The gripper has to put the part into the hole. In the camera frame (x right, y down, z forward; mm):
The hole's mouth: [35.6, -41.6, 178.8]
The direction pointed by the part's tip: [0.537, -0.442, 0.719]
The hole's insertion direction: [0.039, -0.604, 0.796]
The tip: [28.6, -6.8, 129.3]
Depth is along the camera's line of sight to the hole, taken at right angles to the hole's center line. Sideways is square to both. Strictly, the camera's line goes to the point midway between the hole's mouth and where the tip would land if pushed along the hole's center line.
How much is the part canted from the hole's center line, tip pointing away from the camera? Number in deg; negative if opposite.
16
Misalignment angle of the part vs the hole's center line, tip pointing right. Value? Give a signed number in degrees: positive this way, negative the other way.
26
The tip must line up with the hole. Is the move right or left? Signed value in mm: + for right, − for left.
3.6
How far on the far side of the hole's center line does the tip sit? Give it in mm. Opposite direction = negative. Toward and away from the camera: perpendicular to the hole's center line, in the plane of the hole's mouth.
-3.6
